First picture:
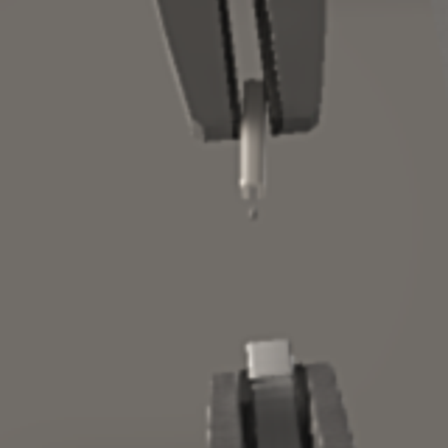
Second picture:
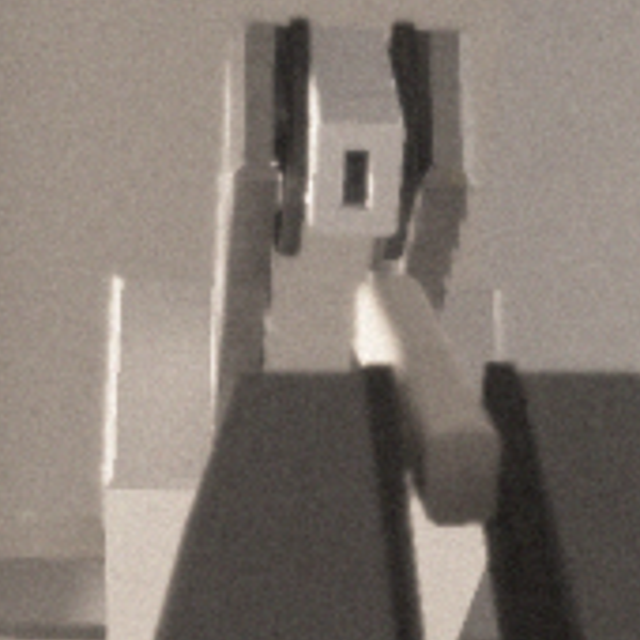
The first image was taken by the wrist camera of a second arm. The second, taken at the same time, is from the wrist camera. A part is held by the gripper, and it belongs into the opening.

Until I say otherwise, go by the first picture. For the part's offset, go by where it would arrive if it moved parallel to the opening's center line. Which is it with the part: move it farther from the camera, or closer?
Move it closer to the camera, 3.0 mm.

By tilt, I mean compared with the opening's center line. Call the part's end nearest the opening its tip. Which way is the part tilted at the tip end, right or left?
Left

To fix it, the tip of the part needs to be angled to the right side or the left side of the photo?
It needs to be angled to the right side.

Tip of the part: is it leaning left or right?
Left.

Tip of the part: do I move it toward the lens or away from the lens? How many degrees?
Away from the lens, 3.2°

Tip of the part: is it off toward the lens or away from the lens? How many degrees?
Toward the lens, 3.2°
